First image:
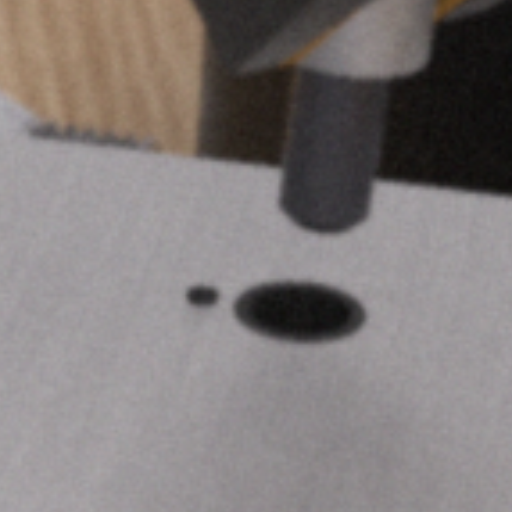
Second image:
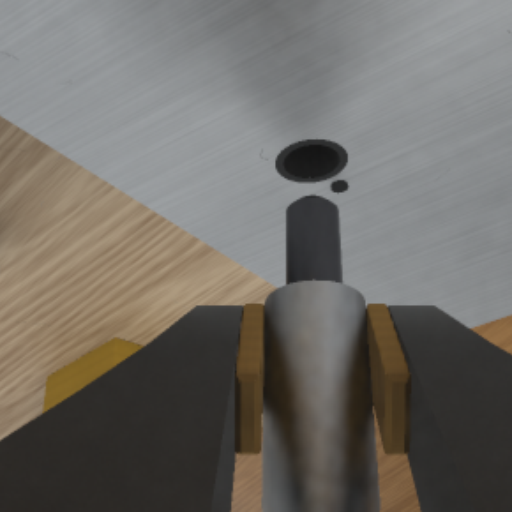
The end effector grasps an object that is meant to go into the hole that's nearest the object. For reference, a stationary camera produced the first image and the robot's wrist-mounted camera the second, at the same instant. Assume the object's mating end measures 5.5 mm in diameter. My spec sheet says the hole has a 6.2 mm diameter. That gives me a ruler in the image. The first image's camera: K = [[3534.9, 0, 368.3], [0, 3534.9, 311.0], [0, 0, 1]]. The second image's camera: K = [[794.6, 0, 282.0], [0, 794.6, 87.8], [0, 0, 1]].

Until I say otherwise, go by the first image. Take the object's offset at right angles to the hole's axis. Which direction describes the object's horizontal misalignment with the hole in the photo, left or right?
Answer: Right

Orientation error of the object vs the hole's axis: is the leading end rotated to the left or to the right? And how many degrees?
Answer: 3 deg left

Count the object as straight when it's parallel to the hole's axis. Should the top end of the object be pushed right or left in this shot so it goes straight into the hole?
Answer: Left.

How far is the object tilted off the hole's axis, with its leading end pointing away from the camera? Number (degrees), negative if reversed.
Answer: -3
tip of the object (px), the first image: (322, 221)
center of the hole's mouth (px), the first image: (299, 311)
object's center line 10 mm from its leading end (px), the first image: (344, 62)
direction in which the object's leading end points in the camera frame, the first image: [-0.13, 0.90, 0.41]
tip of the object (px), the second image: (312, 205)
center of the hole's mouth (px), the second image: (311, 161)
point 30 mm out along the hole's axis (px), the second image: (347, 449)
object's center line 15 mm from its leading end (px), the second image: (316, 345)
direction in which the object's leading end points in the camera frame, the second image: [0.00, -0.75, 0.66]
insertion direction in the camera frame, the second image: [-0.08, -0.75, 0.66]
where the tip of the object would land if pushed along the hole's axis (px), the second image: (306, 158)
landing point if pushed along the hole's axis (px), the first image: (314, 312)

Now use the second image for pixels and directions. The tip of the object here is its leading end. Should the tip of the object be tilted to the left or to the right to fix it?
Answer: The tip should be tilted to the left.

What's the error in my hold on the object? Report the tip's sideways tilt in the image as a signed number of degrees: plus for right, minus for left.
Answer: 4°
